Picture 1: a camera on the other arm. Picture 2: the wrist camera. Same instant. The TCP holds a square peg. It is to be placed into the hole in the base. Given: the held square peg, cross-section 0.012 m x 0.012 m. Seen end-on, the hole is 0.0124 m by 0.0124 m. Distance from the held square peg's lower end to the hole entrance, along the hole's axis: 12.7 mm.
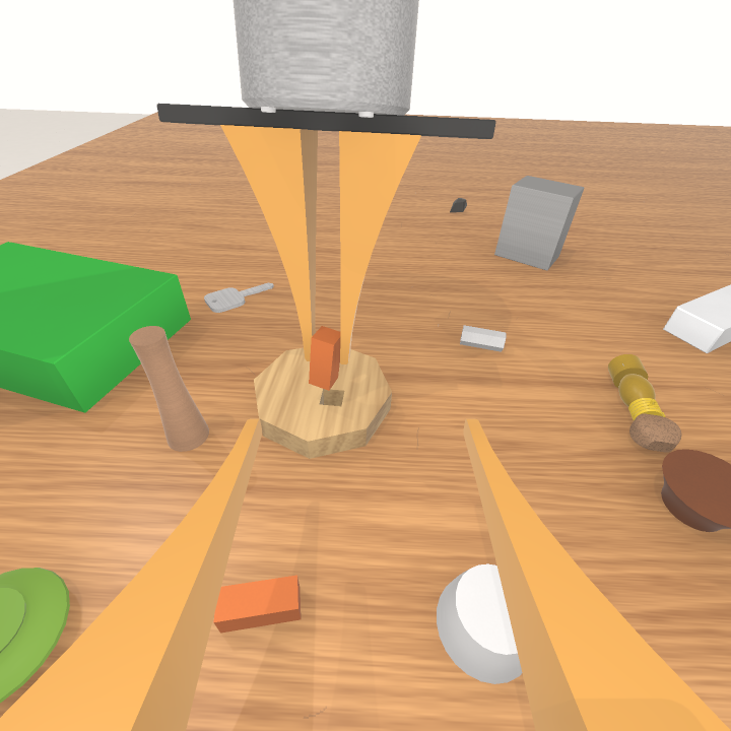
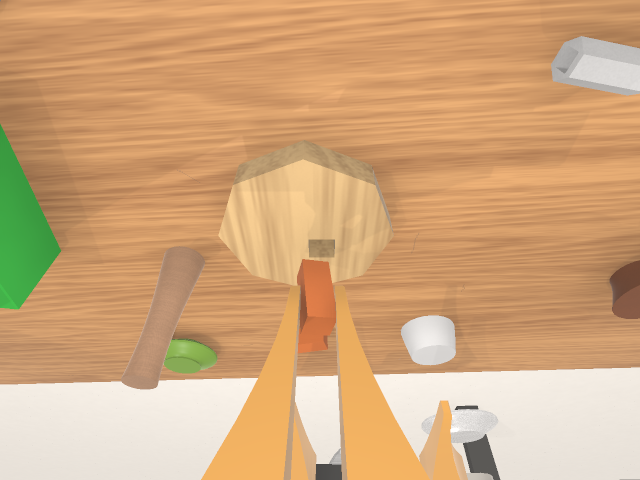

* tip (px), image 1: (323, 380)
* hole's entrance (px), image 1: (332, 397)
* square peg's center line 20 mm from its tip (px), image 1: (326, 351)
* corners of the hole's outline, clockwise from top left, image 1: (323, 388), (344, 390), (341, 406), (319, 404)
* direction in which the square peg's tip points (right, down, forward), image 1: [-0.13, 0.77, 0.62]
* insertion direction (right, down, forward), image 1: [-0.03, 0.75, 0.66]
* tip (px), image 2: (312, 269)
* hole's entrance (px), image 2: (321, 248)
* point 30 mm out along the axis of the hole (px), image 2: (322, 301)
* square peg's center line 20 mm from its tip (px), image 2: (316, 305)
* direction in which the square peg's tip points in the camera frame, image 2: [-0.10, -0.67, 0.74]
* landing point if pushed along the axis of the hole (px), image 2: (312, 249)
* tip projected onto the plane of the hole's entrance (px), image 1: (324, 397)
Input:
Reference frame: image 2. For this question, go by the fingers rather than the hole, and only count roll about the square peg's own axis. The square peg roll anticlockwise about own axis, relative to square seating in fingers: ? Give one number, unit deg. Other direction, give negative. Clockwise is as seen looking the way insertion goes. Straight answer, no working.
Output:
-15
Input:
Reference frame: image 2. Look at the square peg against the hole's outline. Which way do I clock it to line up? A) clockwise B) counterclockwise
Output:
B
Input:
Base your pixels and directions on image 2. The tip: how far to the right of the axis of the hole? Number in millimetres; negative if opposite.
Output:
-4.3
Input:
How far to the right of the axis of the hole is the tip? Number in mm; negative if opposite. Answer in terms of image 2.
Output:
-4.3
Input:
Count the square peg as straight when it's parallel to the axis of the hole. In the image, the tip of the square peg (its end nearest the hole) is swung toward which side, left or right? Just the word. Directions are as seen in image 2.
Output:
left
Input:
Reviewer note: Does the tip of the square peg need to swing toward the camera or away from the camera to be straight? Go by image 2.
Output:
The tip needs to swing 3° toward the camera.
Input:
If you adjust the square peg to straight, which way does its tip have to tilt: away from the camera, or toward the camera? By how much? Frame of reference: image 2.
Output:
Toward the camera, 3 degrees
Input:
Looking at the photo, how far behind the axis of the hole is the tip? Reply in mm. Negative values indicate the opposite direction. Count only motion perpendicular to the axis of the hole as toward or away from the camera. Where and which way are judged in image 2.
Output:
+0.3
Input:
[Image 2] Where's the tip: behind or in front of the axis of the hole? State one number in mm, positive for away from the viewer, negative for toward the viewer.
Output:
+0.3
